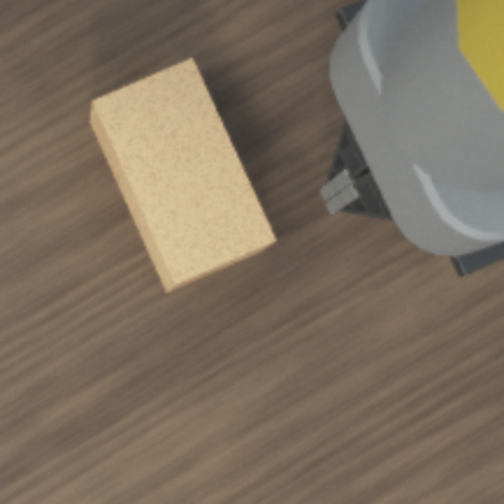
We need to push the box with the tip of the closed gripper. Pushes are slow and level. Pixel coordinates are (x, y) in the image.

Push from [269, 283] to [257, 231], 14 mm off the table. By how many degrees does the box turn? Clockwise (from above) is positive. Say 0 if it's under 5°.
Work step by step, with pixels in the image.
In the image, it goes mostly up.
The center of mass is at [179, 178].
The push's line passes right of the center of mass.
Pushing up, right of the center of mass, turns it counterclockwise.
Answer: -10
